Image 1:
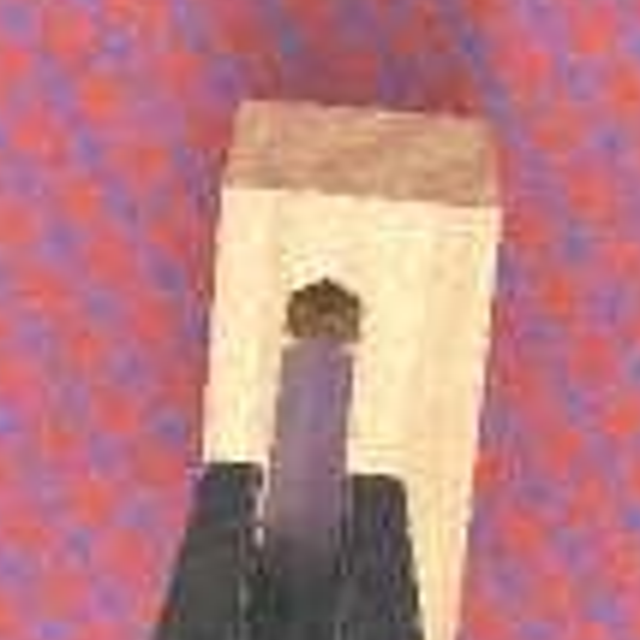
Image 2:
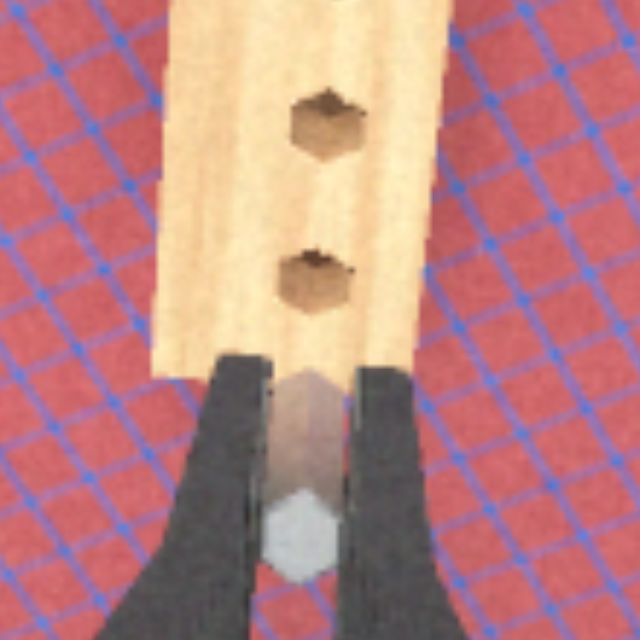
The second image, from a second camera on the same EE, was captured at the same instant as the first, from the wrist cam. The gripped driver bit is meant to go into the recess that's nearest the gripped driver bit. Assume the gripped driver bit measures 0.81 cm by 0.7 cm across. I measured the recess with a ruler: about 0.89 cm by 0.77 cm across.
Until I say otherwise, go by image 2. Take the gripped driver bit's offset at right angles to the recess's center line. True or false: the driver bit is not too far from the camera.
False

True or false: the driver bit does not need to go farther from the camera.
True

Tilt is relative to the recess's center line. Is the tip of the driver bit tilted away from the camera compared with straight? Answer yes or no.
yes
